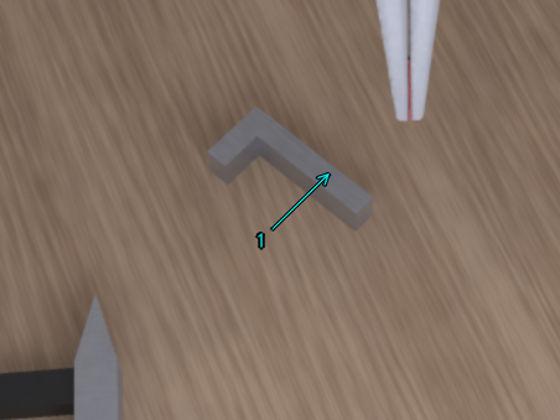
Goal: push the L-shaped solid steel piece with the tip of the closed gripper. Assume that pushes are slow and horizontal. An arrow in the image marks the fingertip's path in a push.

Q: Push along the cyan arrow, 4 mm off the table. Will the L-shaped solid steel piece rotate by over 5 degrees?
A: Yes.
